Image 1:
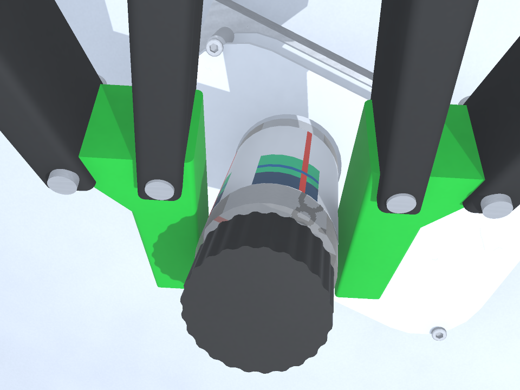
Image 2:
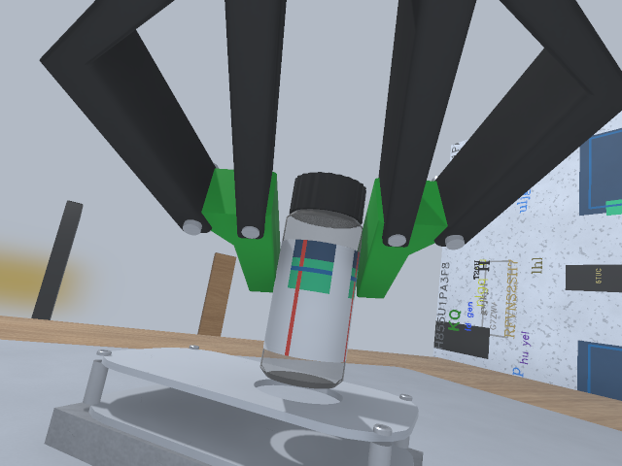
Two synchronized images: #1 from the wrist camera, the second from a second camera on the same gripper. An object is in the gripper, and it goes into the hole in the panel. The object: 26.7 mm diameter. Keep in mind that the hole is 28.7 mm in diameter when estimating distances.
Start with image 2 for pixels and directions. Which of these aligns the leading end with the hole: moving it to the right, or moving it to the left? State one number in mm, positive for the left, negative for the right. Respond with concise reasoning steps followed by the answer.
Leading end at (300, 379), hole at (298, 390)
Gap along the axis ≈ 3.7 mm
Pushed straight in, it lands at (298, 391)
Its miss has a component of 0.3 px to the right
Scale that way ≈ 3.17 px/mm
Offset = 0.3 / 3.17 = 0.1 mm
Answer: 0.1
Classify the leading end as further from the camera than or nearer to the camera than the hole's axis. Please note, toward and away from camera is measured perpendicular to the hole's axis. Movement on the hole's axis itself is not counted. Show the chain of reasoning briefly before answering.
Image 2: leading end at (300, 379), hole at (298, 390)
Image 1: leading end at (286, 165), hole at (287, 165)
Let g be the gap along the axis, d the offset away from image 2's camera, and s the offset to the right in image 2
s ≈ 0.1 mm
In image 2 it looks 3.3 mm out along the axis: 0.98 g + 0.21 d = 3.3
In image 1 it looks -0.1 mm out along the axis: 0.38 g + 0.92 d + 0.09 s = -0.1
Solving: g = 3.7 mm, d = -1.7 mm
Answer: nearer
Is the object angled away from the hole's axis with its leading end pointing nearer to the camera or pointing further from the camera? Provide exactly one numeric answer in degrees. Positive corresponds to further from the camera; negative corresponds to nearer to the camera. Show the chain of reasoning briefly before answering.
If it were straight, the object would be seen about 80° from end-on
It's seen about 80° from end-on
Its back end leans 80 - 80 = 0°
Answer: 0
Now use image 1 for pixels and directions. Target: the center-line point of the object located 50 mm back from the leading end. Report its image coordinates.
(265, 265)
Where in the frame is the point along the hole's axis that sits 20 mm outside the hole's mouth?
(281, 197)
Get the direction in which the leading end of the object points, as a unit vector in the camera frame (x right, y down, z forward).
[0.12, -0.42, 0.90]
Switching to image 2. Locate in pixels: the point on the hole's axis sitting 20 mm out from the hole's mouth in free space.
(308, 326)
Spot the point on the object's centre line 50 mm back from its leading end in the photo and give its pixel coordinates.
(324, 226)
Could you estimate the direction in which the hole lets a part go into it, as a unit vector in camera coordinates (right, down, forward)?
[-0.16, 0.97, -0.20]
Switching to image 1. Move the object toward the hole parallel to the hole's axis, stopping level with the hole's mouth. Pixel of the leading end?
(287, 159)
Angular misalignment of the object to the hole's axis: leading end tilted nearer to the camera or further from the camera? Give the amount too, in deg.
0°
